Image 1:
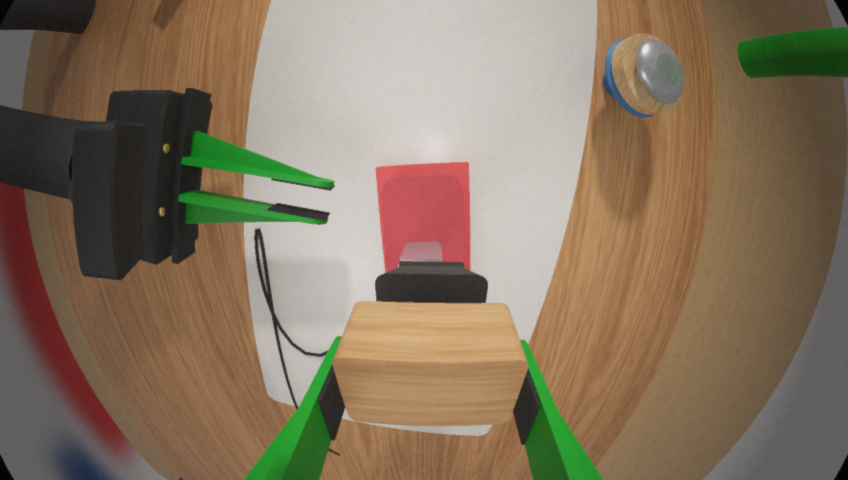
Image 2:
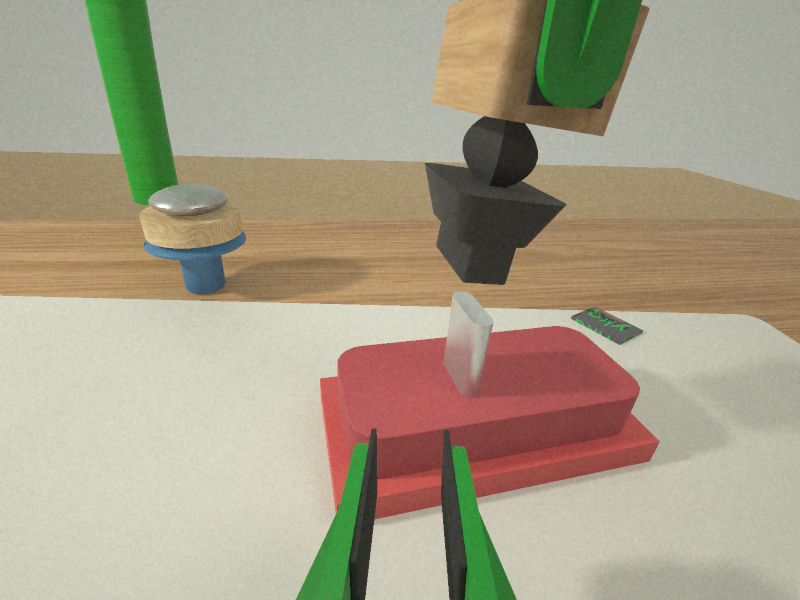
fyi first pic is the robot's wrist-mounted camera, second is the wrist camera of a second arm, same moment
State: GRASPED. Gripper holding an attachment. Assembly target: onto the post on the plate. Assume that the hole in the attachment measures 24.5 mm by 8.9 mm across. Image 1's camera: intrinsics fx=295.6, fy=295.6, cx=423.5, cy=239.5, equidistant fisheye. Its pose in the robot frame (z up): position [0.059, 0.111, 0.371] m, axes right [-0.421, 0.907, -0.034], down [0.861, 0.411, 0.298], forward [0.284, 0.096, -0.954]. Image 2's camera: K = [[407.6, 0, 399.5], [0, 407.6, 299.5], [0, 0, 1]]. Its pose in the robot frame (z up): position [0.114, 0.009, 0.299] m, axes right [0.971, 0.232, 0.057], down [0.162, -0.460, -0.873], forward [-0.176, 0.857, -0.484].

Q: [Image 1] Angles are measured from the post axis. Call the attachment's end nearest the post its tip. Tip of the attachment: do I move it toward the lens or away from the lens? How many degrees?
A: Away from the lens, 5.9°
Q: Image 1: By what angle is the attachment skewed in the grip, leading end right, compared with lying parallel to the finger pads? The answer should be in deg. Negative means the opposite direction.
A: -0.4
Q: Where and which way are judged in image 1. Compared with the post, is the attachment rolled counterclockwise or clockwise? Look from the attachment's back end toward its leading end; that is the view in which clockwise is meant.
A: clockwise
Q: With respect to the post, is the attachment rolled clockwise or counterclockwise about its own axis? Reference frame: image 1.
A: clockwise
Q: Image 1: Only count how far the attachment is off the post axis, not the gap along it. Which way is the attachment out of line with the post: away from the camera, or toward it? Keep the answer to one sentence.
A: It is out of line toward the camera.
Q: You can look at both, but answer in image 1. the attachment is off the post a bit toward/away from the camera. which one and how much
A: toward, 1.7 mm
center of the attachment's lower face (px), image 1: (431, 274)
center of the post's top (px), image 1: (420, 266)
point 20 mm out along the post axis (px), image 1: (418, 283)
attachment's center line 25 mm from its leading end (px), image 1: (431, 306)
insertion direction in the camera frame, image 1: [0.03, -0.30, 0.95]
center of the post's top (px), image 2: (472, 307)
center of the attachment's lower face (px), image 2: (467, 264)
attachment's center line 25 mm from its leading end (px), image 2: (487, 186)
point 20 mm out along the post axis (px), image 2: (481, 250)
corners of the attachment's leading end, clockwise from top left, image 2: (435, 245), (472, 248), (506, 285), (462, 283)
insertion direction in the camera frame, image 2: [-0.06, 0.87, 0.48]
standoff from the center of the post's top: 13.0 mm
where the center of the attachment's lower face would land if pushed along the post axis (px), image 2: (462, 299)
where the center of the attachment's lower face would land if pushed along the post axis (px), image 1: (431, 264)
